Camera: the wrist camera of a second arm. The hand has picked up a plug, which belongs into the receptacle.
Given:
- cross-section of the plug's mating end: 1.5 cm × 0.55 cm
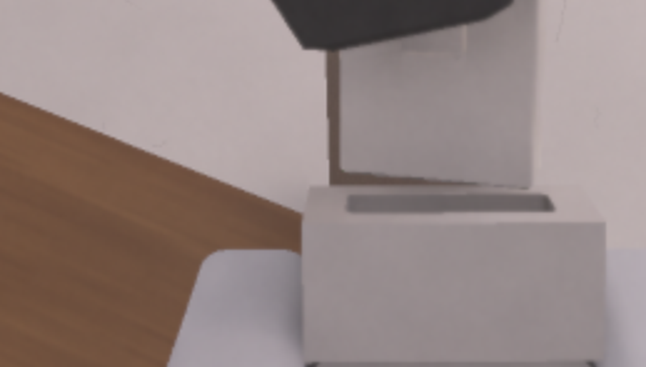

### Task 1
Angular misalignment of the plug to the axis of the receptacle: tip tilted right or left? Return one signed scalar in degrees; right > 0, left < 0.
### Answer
-1
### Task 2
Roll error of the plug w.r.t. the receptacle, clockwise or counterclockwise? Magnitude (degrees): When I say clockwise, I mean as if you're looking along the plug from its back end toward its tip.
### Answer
14° clockwise
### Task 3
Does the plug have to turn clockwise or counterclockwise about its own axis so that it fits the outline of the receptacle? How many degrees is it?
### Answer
14° counterclockwise
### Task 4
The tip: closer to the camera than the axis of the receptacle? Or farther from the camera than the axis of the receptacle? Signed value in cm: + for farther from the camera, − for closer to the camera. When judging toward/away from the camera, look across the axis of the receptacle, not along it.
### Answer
0.39
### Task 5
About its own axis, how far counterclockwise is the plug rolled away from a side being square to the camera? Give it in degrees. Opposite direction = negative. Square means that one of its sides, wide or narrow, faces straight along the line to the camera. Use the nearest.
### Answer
-11
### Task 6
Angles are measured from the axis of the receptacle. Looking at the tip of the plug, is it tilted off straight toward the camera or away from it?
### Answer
Away
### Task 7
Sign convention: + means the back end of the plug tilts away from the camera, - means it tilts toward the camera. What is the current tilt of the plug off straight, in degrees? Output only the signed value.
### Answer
-10
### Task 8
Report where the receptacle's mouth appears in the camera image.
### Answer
(449, 203)
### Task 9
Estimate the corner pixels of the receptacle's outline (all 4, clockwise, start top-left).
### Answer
(346, 194), (547, 193), (558, 212), (345, 213)
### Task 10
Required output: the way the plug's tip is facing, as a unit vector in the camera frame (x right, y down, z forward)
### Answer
[0.00, 0.96, 0.29]
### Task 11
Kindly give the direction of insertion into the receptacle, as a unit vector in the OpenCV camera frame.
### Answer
[0.00, 0.99, 0.13]
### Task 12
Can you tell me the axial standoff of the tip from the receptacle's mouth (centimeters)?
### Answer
0.18
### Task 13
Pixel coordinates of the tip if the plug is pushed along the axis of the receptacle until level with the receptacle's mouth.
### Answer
(441, 191)
